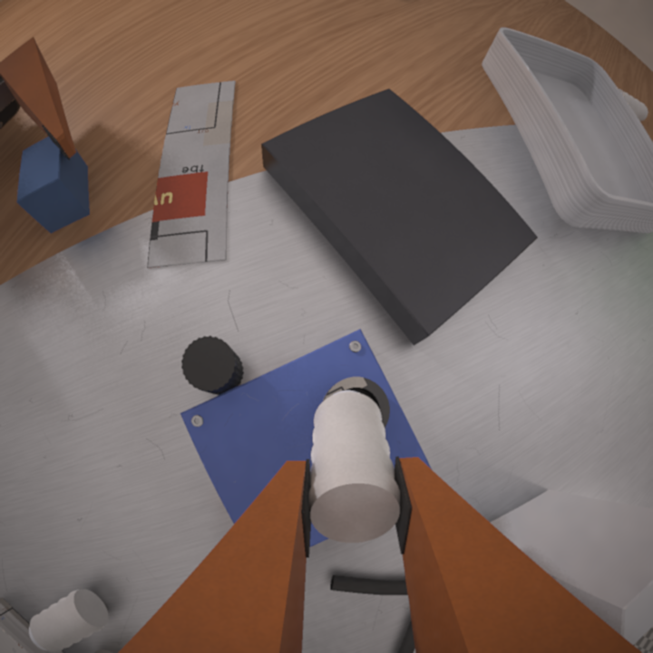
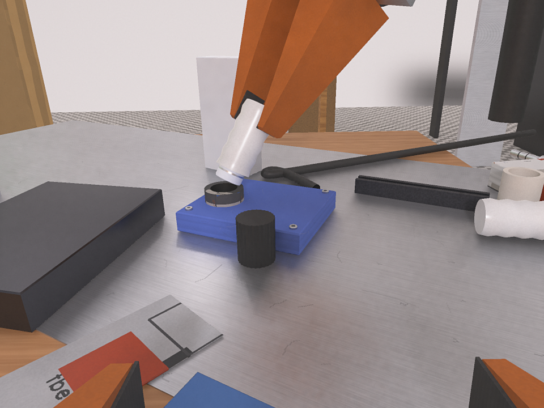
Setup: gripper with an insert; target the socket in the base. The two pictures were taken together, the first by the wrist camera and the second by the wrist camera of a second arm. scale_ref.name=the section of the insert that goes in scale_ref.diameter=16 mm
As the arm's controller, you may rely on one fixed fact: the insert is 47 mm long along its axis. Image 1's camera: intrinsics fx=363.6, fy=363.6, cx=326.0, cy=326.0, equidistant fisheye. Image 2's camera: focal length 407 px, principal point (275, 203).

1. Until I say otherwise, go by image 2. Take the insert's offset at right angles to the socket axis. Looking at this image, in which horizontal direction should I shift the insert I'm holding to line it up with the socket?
To the left.

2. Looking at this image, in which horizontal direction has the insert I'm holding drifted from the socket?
To the right.

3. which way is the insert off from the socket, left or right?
right

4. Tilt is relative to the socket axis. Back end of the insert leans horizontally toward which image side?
Right

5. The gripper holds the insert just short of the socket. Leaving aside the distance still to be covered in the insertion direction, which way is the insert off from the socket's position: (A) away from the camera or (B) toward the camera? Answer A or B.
B

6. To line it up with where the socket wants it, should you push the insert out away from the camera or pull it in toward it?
Push out

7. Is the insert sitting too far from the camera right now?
No

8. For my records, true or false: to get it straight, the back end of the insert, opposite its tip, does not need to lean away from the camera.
True
